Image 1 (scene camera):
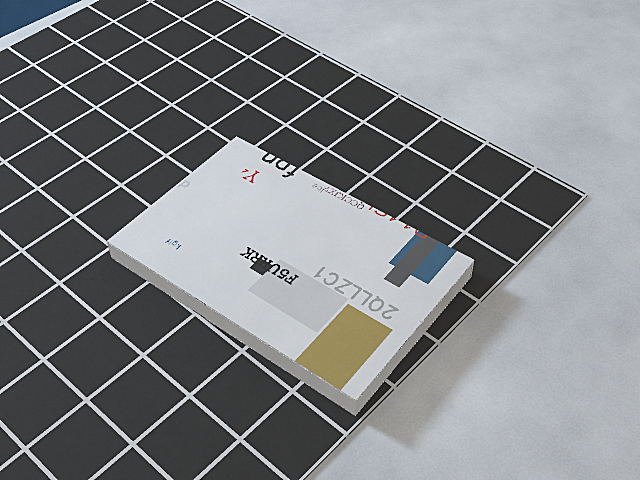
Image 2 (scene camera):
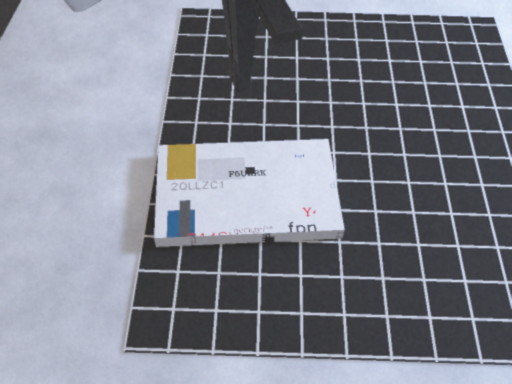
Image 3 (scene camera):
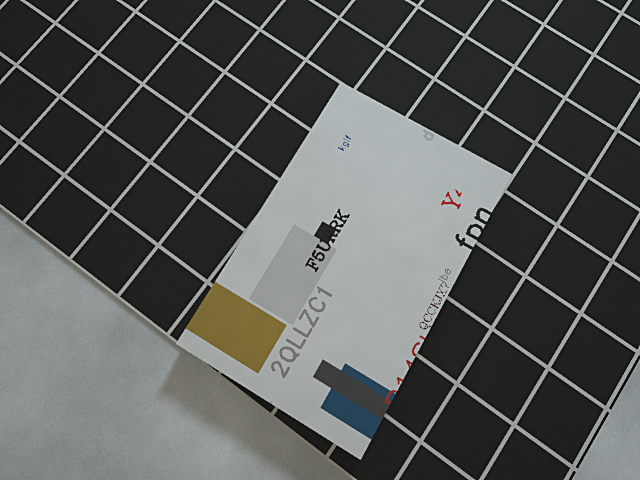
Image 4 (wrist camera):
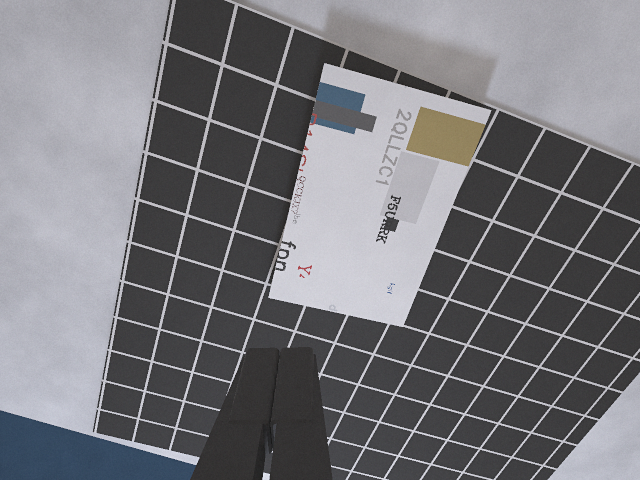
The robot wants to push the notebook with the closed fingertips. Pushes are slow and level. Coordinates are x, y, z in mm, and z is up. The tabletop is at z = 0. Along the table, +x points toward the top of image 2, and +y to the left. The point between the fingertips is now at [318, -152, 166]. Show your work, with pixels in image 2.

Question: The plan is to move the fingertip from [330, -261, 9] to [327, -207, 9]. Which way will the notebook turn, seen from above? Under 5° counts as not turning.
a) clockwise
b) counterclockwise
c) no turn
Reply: Center of mass: [246, 190]
Path: [377, 220] to [310, 223]
Looking along the push, its line passes 37 mm left of the center of mass.
Pushing on the left turns it clockwise.
Answer: a
